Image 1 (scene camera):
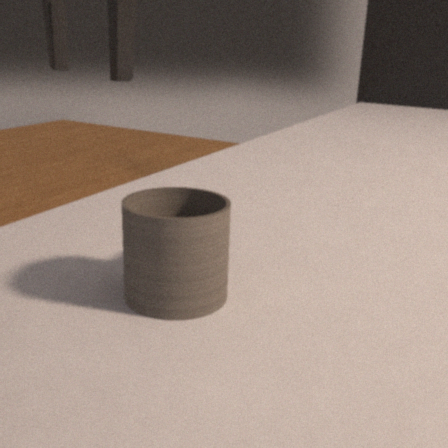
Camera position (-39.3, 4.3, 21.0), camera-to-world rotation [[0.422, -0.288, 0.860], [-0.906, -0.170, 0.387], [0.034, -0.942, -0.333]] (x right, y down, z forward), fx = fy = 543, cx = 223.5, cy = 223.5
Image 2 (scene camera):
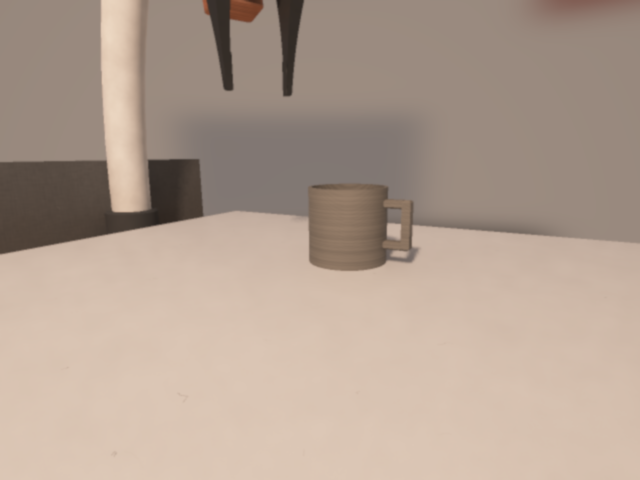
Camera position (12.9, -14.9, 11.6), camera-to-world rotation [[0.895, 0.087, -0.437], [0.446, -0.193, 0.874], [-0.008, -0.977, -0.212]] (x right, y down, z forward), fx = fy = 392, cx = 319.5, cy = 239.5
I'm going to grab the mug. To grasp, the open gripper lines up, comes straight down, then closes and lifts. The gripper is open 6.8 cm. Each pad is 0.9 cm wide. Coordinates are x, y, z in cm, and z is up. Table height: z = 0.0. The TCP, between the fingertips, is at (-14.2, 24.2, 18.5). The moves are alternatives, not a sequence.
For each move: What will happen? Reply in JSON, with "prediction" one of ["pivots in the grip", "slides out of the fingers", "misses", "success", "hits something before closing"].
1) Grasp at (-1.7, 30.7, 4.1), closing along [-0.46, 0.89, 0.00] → {"prediction": "hits something before closing"}
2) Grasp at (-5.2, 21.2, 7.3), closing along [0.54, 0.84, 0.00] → {"prediction": "success"}
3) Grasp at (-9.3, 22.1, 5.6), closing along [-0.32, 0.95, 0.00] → {"prediction": "misses"}
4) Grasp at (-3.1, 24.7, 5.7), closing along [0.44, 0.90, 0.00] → {"prediction": "hits something before closing"}
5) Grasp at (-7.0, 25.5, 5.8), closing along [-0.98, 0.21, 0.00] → {"prediction": "success"}
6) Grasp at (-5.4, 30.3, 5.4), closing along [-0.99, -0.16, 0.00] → {"prediction": "misses"}
